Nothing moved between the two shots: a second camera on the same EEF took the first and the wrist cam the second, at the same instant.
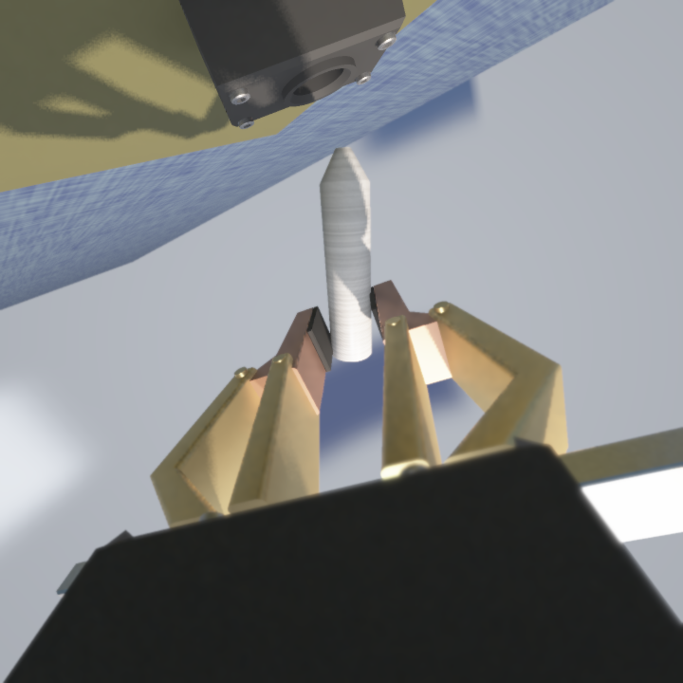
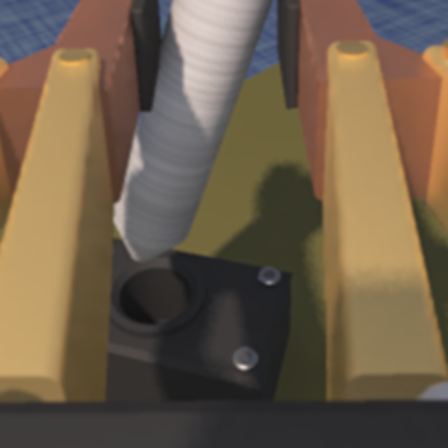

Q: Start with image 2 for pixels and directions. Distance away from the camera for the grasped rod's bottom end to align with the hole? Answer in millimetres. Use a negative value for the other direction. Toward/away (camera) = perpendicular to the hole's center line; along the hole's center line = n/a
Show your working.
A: Image 2: tip at [141, 253], hole at [154, 289]
Image 1: tip at [343, 148], hole at [320, 87]
Let g be the gap along the axis, d the offset away from image 2's camera, and s the offset to the right in image 2
s ≈ -2.5 mm
In image 2 it looks 9.2 mm out along the axis: 0.68 g + 0.74 d + 0.01 s = 9.2
In image 1 it looks 19.3 mm out along the axis: 0.97 g + 0.25 d + 0.05 s = 19.3
Solving: g = 22.0 mm, d = -7.8 mm
Answer: 7.8

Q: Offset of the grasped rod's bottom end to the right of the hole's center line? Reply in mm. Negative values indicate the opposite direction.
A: -2.5
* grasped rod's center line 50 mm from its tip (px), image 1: [348, 279]
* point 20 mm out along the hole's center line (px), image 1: [339, 146]
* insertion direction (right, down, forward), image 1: [-0.35, -0.85, -0.38]
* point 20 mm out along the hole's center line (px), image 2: [149, 236]
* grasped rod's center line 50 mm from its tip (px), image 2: [192, 91]
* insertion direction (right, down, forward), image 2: [0.04, 0.87, 0.49]
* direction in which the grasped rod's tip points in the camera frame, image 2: [-0.27, 0.85, 0.46]
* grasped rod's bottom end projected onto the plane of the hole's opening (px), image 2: [147, 313]
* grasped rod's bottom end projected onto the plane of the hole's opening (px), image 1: [320, 78]

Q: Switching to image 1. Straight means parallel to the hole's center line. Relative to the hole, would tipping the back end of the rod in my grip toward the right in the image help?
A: Yes
